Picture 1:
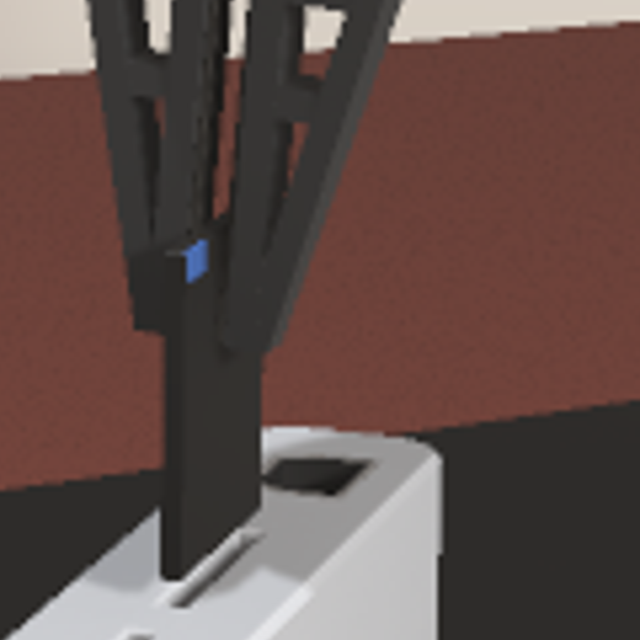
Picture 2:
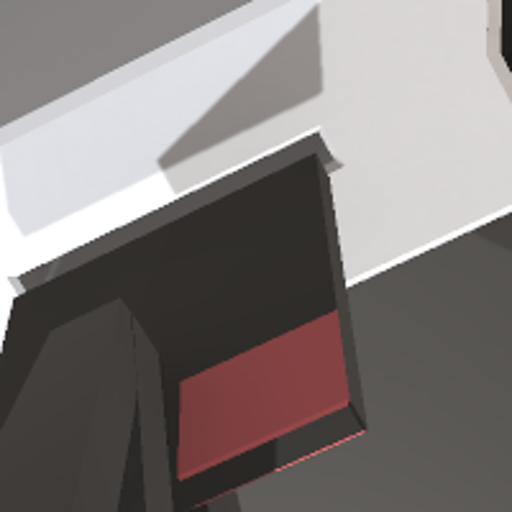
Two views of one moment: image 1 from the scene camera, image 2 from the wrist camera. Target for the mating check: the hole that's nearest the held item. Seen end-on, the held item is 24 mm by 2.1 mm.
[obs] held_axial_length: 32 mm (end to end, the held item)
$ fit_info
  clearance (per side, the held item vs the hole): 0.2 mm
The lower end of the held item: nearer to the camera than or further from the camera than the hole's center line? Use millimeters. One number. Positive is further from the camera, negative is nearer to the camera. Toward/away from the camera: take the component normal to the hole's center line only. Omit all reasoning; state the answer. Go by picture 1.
-0.2
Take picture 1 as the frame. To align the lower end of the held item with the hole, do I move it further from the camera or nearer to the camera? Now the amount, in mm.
0.2 mm further
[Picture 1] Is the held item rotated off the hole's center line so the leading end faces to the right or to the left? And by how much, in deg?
0.0°
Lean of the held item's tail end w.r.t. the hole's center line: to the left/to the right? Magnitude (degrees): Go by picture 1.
0.0°
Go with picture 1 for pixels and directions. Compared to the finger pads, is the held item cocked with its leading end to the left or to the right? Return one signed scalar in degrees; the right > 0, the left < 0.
4.6
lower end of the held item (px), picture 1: (211, 545)
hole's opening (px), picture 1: (212, 566)
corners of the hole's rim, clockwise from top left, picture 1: (158, 603), (239, 528), (263, 531), (183, 606)
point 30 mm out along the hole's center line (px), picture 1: (216, 266)
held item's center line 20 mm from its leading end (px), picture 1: (214, 345)
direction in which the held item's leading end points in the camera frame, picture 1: [-0.02, 0.97, 0.24]
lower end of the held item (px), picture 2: (169, 237)
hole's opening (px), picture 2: (172, 222)
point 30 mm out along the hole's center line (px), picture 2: (159, 462)
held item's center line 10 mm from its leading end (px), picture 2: (164, 306)
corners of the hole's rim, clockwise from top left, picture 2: (15, 279), (318, 133), (335, 163), (33, 307)
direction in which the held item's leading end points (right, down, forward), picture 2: [0.04, -0.30, 0.95]
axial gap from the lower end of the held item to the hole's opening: 2.2 mm
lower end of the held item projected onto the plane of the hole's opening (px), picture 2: (169, 223)
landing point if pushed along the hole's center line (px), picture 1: (211, 567)
